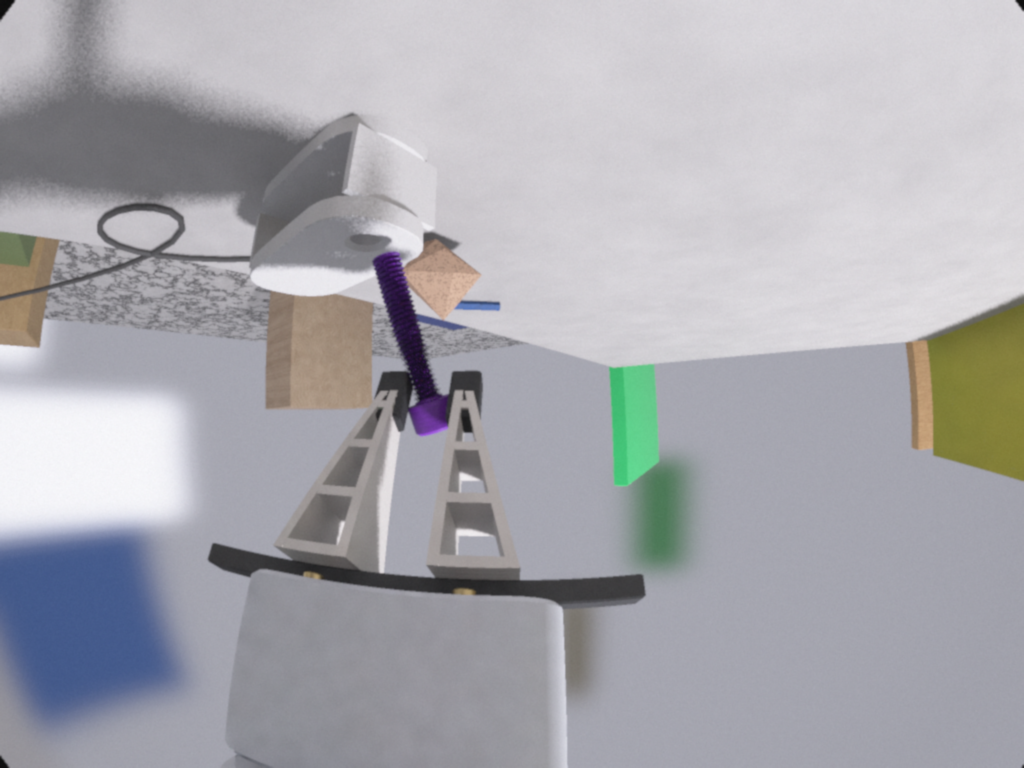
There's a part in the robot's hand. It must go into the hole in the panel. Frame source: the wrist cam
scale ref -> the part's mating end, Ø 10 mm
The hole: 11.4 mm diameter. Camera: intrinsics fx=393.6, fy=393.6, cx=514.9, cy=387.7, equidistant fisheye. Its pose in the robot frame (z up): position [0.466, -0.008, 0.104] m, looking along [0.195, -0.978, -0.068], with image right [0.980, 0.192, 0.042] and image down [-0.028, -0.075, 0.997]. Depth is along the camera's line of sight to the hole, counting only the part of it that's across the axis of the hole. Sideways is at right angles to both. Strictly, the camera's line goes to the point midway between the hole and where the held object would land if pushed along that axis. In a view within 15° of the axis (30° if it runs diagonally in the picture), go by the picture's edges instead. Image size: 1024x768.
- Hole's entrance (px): [365, 243]
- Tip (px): [385, 256]
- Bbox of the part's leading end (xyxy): [372, 250, 399, 262]
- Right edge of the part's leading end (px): [399, 253]
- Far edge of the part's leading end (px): [384, 261]
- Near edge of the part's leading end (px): [386, 252]
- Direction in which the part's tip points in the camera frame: [-0.30, -0.95, -0.10]
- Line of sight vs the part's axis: 72 degrees
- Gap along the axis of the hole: 7.3 mm
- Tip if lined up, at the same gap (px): [363, 262]
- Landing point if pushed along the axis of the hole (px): [386, 237]

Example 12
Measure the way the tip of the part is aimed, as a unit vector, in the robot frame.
[-0.29, 0.11, -0.95]

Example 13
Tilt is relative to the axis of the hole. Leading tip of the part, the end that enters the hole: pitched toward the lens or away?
Toward the lens

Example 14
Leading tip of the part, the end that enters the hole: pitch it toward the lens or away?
Away

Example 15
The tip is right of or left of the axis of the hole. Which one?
Right

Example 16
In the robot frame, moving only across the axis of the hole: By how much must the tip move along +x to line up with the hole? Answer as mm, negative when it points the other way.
-8.2

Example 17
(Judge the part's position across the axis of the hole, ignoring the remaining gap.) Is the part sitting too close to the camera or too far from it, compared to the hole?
Too close
